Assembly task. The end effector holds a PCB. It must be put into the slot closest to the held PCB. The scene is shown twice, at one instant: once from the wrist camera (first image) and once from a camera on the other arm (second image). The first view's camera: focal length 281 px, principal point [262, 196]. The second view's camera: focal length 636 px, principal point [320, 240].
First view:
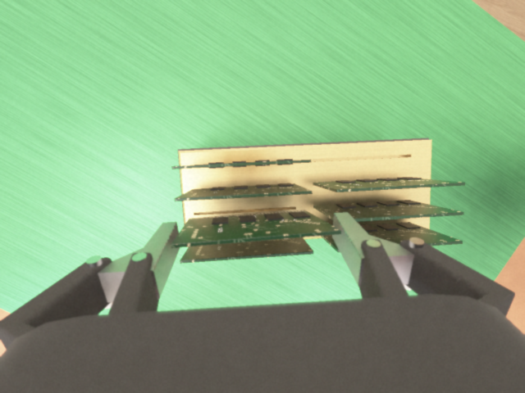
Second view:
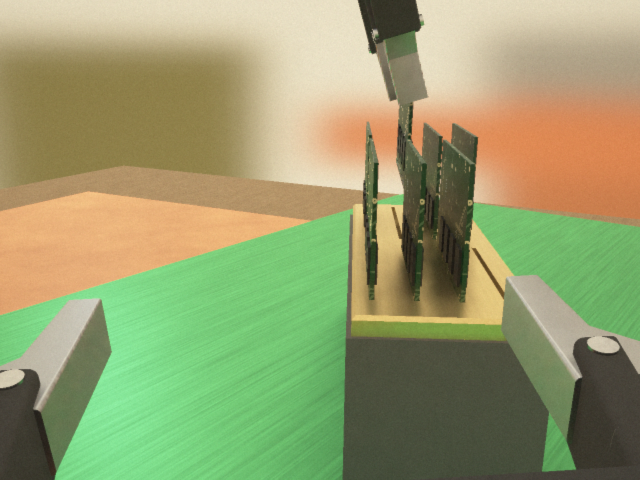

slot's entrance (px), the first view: [245, 210]
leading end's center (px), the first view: [248, 215]
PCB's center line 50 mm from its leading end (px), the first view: [258, 236]
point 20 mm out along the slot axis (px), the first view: [245, 216]
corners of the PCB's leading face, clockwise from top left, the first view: [191, 217], [302, 210], [302, 212], [191, 220]
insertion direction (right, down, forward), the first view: [-0.07, -0.12, 0.99]
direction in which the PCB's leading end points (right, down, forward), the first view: [-0.13, -0.11, 0.99]
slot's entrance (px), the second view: [396, 221]
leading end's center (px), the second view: [401, 176]
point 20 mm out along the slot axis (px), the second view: [398, 183]
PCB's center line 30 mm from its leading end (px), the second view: [404, 117]
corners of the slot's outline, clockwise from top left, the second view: [391, 207], [394, 207], [403, 238], [398, 238]
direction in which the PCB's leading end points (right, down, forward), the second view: [-0.01, 0.94, 0.33]
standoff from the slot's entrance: 23.6 mm
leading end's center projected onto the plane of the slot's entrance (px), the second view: [399, 222]
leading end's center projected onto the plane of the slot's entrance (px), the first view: [247, 208]
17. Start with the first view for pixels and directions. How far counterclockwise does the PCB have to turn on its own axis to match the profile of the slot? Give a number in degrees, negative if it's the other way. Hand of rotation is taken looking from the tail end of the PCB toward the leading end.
0
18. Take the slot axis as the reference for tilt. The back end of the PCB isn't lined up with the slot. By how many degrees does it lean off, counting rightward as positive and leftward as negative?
+4°
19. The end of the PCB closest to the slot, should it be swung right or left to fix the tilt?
It should be swung right.
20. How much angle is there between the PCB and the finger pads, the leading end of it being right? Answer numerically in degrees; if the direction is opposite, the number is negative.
-6
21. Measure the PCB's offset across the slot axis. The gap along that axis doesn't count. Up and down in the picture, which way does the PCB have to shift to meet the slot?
Down
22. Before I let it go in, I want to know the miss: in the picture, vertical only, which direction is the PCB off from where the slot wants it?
Up
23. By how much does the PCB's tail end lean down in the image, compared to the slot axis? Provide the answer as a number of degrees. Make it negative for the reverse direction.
0
